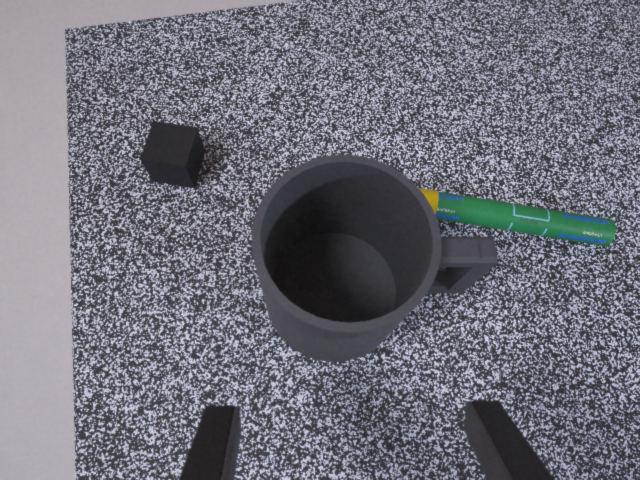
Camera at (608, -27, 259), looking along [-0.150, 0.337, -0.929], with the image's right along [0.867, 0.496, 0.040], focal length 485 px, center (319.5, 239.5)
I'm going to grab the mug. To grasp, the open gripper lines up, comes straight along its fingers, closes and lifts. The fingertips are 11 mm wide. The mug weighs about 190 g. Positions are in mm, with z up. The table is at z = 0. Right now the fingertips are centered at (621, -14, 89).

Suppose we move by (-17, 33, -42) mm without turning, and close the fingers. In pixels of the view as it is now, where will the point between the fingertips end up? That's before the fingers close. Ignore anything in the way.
(344, 328)

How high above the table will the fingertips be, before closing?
47 mm

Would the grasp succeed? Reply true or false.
false
